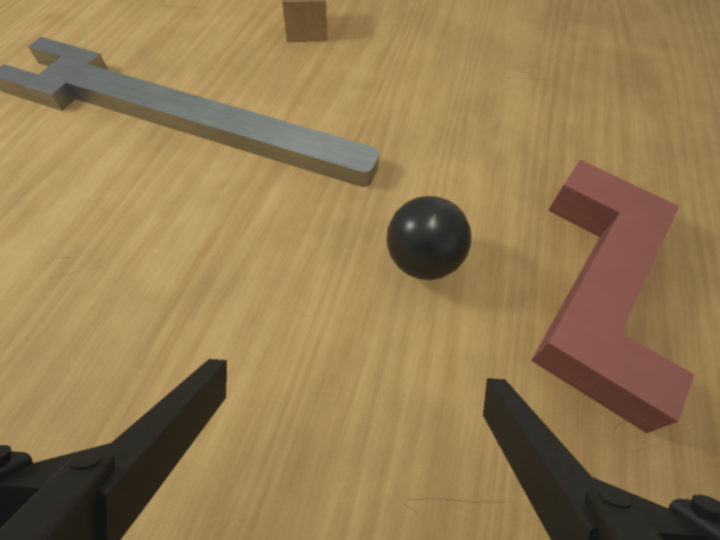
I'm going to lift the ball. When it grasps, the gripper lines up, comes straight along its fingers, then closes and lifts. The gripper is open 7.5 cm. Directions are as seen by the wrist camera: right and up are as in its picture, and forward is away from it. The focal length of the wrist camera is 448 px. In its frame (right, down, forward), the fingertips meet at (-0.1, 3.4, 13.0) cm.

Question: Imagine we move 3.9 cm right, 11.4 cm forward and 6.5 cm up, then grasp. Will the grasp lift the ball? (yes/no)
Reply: yes

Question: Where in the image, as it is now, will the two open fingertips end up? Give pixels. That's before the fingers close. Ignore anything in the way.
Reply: (360, 209) and (497, 218)

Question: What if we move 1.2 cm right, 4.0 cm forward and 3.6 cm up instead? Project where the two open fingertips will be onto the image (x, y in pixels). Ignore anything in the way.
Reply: (290, 258) and (487, 271)

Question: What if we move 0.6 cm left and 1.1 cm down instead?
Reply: (206, 415) and (464, 433)
